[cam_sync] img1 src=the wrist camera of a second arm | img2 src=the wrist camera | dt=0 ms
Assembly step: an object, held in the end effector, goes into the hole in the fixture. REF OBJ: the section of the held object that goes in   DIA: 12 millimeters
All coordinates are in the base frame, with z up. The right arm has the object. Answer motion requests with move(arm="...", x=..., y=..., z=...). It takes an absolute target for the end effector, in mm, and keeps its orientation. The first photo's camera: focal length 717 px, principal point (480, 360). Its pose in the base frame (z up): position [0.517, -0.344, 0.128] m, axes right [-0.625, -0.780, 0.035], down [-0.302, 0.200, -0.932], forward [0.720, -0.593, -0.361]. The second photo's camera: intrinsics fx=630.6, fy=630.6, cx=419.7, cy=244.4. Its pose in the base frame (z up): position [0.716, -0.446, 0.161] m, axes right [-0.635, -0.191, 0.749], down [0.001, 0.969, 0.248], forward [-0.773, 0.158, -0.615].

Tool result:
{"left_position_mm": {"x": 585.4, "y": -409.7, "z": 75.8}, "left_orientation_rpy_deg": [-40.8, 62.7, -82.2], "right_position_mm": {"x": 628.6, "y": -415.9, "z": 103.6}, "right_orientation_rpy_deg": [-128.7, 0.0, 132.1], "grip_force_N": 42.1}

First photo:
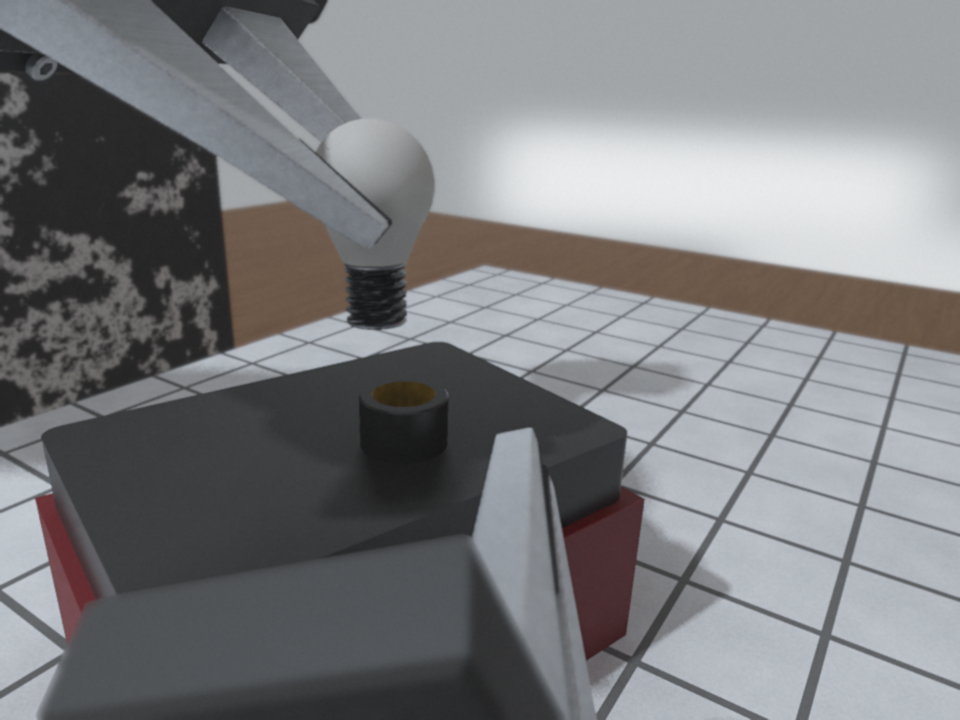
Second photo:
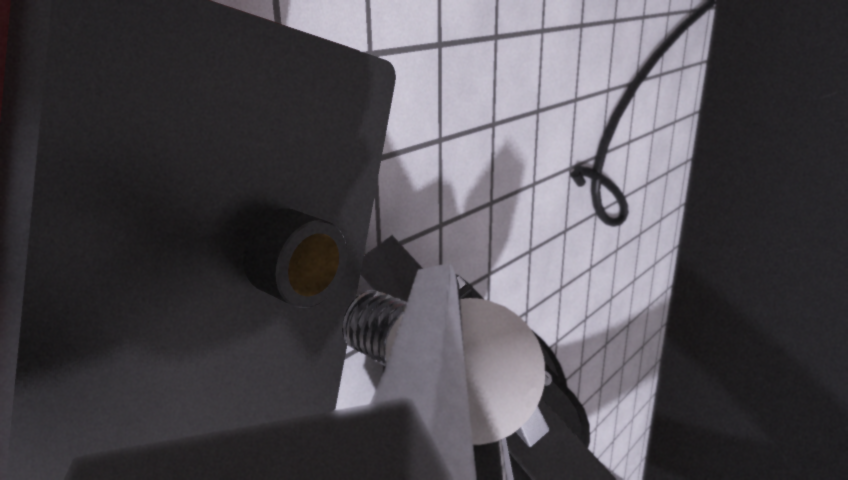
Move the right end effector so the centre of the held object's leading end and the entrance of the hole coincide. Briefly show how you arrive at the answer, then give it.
Now at {"x": 628.6, "y": -415.9, "z": 103.6}
Move by {"x": -0.3, "y": -5.9, "z": -16.4}
x: 628.6 - 0.3 = 628.3
y: -415.9 - 5.9 = -421.8
z: 103.6 - 16.4 = 87.2
=> move(arm="right", x=628.3, y=-421.8, z=87.2)
